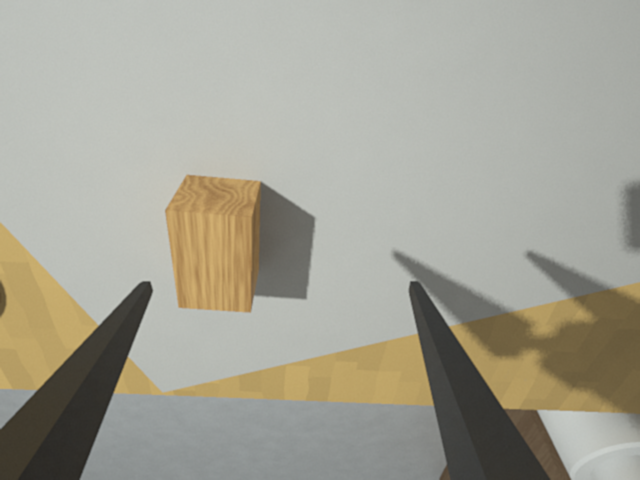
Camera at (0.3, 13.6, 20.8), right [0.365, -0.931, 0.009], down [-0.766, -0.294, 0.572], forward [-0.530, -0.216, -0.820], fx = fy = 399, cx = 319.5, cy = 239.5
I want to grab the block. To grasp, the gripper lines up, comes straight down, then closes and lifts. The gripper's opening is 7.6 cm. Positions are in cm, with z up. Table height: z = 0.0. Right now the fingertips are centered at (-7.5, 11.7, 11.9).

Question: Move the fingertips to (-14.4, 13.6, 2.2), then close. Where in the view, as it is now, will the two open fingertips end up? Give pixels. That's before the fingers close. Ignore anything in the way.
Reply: (159, 249) and (290, 249)

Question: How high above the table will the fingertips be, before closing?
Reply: 2.2 cm

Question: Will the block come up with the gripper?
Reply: Yes
